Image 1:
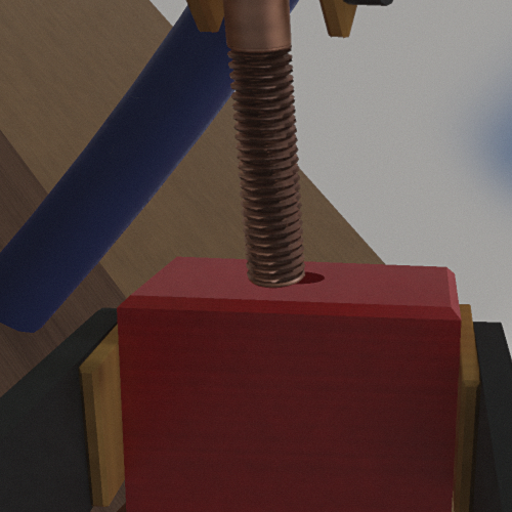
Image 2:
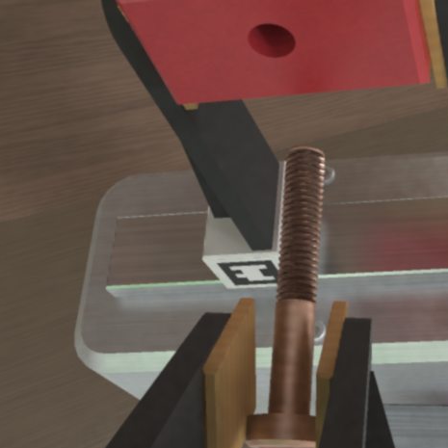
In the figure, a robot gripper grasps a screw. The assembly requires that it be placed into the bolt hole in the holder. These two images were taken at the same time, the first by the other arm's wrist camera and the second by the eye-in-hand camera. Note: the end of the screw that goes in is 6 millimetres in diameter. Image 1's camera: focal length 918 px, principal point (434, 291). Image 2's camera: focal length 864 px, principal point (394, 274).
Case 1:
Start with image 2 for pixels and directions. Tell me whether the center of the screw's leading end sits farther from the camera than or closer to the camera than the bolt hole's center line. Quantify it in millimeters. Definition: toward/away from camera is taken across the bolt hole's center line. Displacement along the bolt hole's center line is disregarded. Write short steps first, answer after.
Image 2: tip at (305, 153), bolt hole at (271, 41)
Image 1: tip at (276, 276), bolt hole at (298, 277)
Let g be the gap along the axis, d the offset away from image 2's camera, and s the offset to the right in image 2
s ≈ 6.5 mm
In image 2 it looks 15.3 mm out along the axis: 0.74 g + 0.68 d - 0.02 s = 15.3
In image 1 it looks 0.1 mm out along the axis: 0.97 g - 0.21 d - 0.11 s = 0.1
Solving: g = 4.7 mm, d = 17.6 mm
Final answer: Farther, 17.6 mm

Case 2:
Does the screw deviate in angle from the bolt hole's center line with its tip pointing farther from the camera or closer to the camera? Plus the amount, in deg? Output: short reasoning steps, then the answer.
If it were straight, the screw would be seen about 54° from end-on
It's seen about 66° from end-on
Its back end leans 66 - 54 = 12° farther from the camera, so its tip points closer to the camera
Final answer: Closer, 12°

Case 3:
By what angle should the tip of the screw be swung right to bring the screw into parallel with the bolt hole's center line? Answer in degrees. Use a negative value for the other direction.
+2

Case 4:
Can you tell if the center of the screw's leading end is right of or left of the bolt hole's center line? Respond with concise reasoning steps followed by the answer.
Tip at (305, 153), bolt hole at (271, 41)
Gap along the axis ≈ 4.7 mm
Pushed straight in, it lands at (308, 128)
Its miss has a component of 46.1 px right
Scale that way ≈ 7.06 px/mm
Offset = 46.1 / 7.06 = 6.5 mm
Final answer: Right
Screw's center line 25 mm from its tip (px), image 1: (258, 26)
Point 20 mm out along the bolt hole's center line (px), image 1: (299, 113)
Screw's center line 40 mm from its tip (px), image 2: (288, 422)
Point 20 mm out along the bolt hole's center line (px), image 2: (255, 163)
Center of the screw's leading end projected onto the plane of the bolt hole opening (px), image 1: (276, 320)

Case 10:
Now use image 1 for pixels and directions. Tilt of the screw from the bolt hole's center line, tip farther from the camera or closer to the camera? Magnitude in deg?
Farther, 12°
